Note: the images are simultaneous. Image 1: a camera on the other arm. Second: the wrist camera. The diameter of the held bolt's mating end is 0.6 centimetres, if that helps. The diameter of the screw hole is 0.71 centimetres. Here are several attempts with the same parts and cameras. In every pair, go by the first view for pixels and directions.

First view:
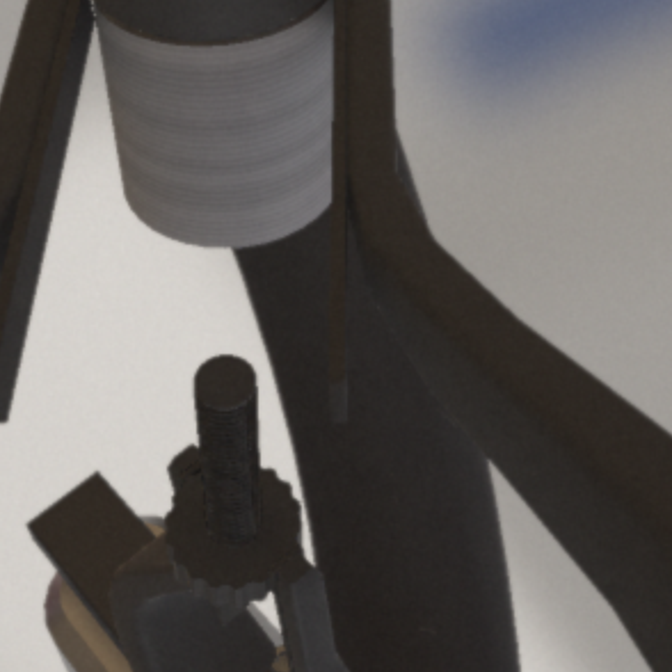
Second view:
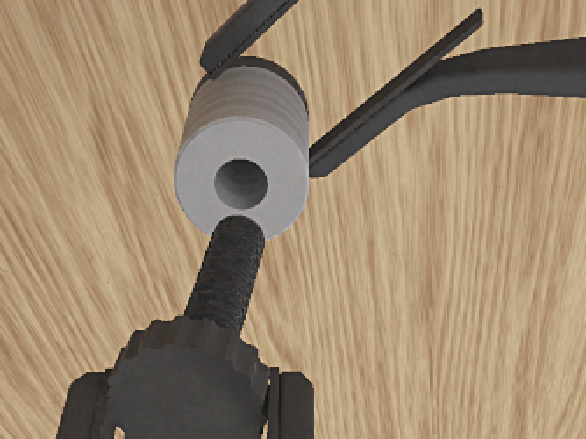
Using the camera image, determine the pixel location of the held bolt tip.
x=224, y=380

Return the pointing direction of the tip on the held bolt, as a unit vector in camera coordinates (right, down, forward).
[0.02, -0.73, -0.68]

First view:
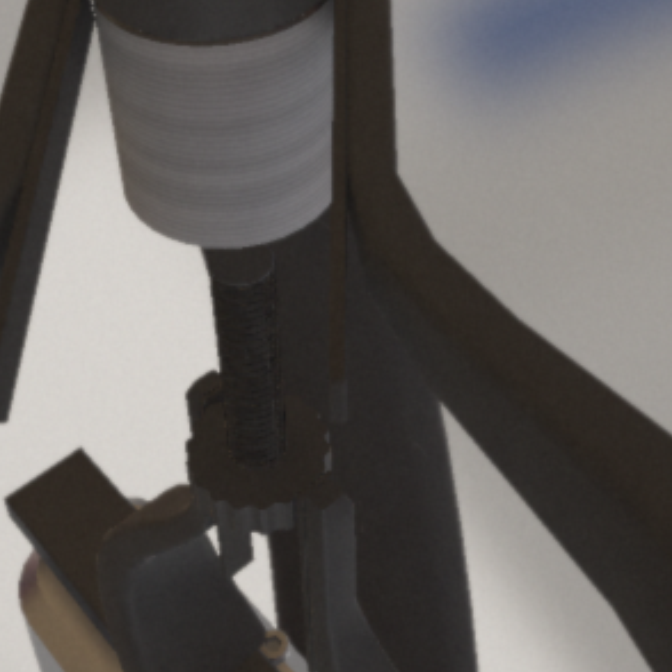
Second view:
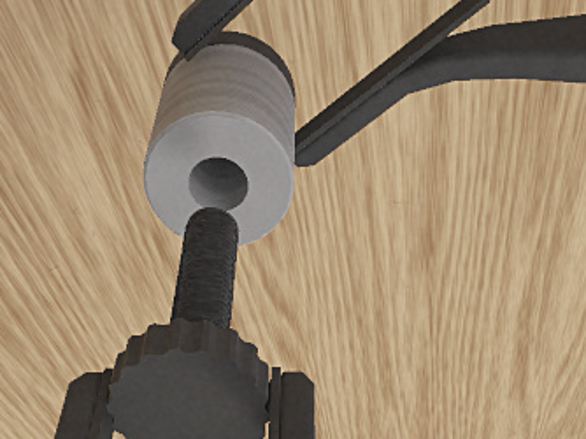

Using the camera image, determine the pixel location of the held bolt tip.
x=240, y=259

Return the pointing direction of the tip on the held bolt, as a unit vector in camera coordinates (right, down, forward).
[-0.02, -0.80, -0.60]

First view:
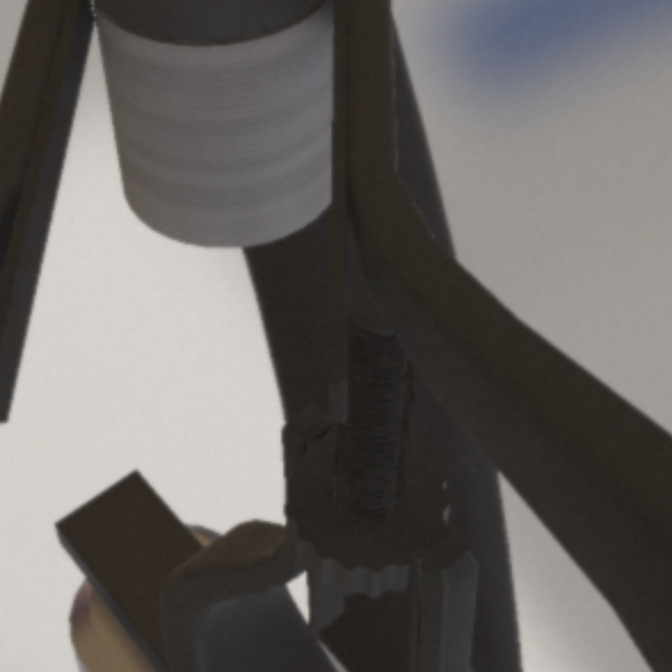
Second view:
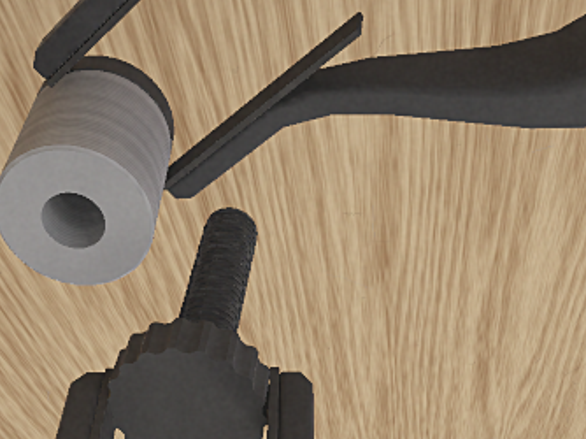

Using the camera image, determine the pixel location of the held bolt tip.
x=384, y=300

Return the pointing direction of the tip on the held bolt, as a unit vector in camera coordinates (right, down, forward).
[0.03, -0.77, -0.64]
